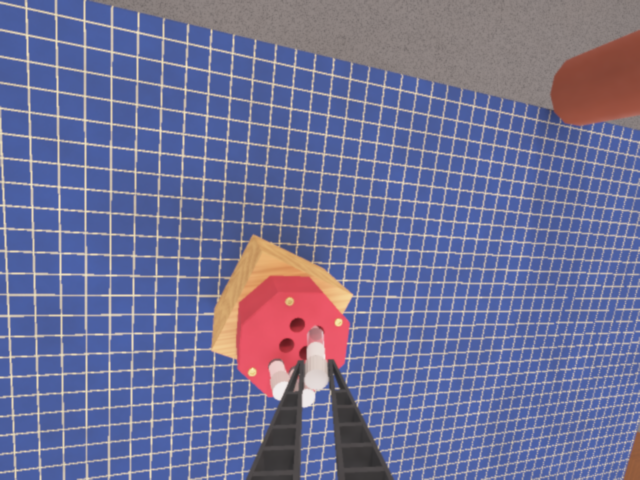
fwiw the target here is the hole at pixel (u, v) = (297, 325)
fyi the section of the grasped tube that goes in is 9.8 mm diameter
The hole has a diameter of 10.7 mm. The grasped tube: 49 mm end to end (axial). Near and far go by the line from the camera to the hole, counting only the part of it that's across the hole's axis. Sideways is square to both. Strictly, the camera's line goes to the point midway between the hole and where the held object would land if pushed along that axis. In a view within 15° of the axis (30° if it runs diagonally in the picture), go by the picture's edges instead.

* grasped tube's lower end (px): (315, 327)
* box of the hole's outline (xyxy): [289, 317, 305, 332]
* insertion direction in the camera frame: [-0.28, -0.18, 0.94]
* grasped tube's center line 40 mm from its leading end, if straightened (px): (335, 359)
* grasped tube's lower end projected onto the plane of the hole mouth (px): (311, 320)
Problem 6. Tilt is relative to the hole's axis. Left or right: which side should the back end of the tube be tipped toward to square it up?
Right
